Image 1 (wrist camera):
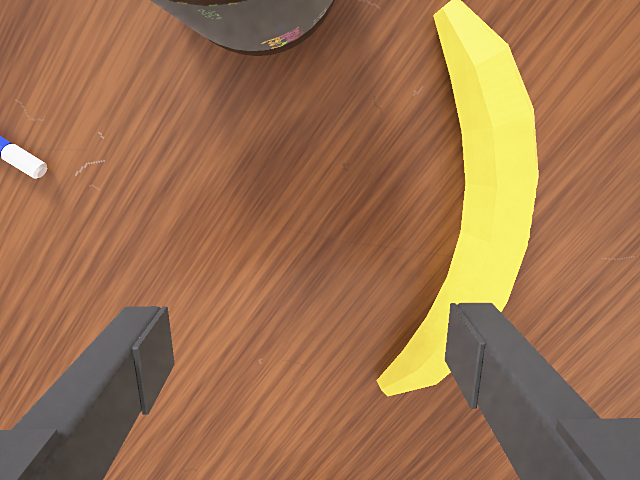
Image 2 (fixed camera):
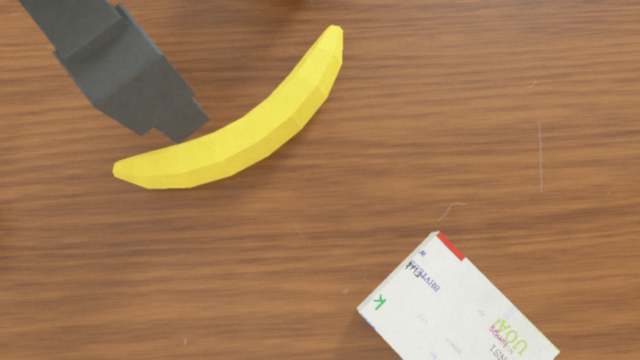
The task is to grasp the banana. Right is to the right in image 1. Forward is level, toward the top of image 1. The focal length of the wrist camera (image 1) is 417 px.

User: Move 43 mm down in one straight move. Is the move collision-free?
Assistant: No

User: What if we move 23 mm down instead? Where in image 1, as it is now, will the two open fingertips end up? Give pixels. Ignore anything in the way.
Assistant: (189, 305) and (428, 302)

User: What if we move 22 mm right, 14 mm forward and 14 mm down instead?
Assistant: (240, 281) and (497, 279)

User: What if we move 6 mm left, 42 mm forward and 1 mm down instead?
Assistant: (139, 214) and (441, 213)

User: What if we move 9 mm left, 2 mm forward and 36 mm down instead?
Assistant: (177, 287) and (400, 284)

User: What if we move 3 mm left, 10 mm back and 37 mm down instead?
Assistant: (194, 312) and (411, 309)

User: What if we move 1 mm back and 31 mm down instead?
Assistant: (195, 298) and (423, 296)
